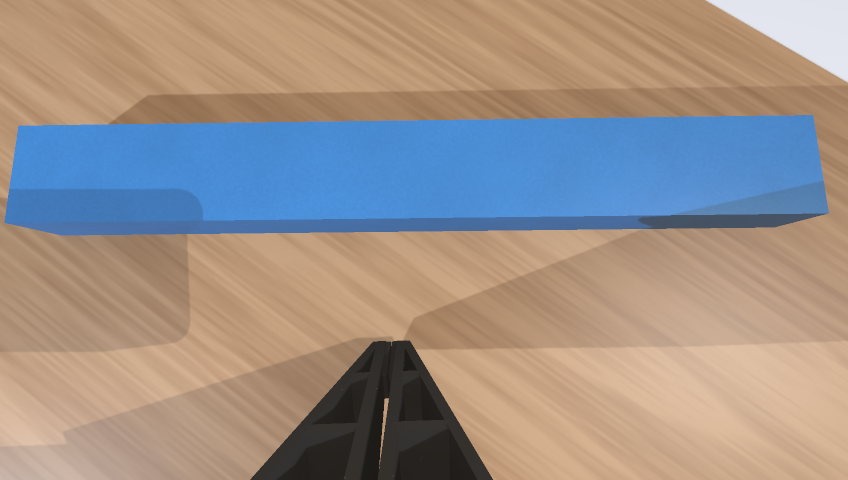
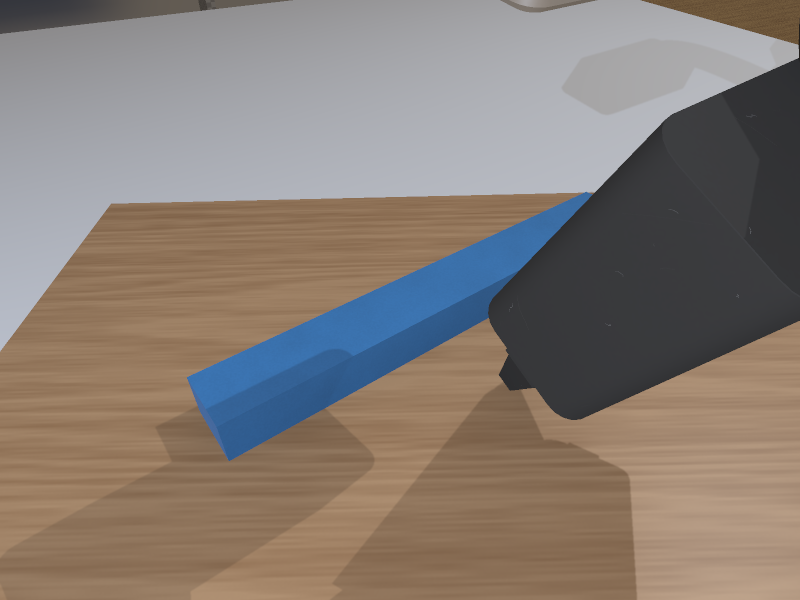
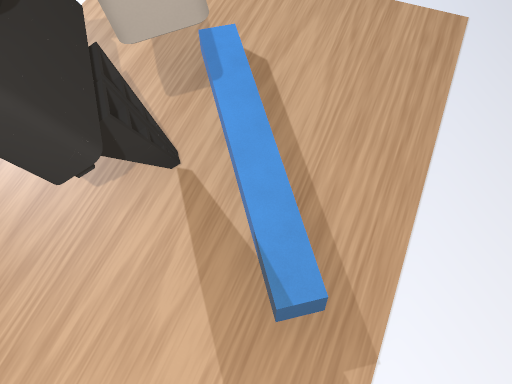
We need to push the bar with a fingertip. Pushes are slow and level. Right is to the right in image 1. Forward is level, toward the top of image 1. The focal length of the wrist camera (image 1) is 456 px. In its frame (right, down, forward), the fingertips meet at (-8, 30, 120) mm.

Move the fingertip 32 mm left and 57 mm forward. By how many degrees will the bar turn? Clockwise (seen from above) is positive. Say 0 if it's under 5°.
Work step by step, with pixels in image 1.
The push goes from (392, 352) to (282, 146).
In image 1, it goes mostly up.
The center of mass is at (414, 178).
The push's line passes left of the center of mass.
Pushing up, left of the center of mass, turns it clockwise.
Answer: 14
